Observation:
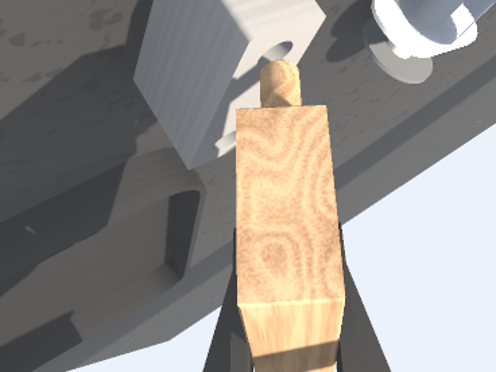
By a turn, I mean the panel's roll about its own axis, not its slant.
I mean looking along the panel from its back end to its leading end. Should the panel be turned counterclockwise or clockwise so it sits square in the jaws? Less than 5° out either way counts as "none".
none

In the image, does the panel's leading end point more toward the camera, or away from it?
away

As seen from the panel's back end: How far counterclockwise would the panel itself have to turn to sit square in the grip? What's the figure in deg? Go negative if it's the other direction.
0.0
